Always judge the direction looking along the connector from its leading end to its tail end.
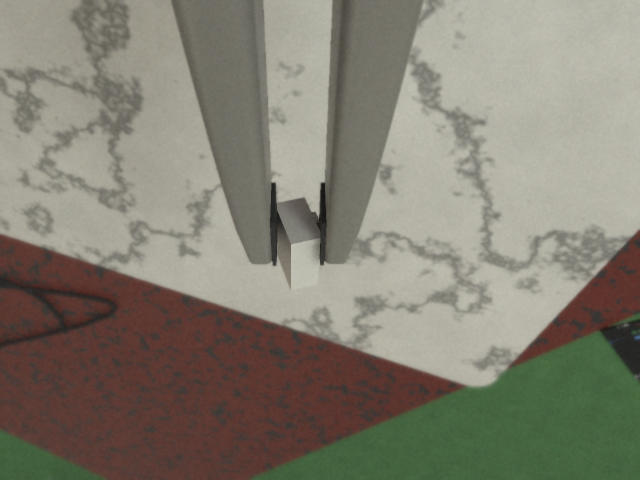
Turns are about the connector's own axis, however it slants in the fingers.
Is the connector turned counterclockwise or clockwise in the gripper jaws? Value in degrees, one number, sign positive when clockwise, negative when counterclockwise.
17
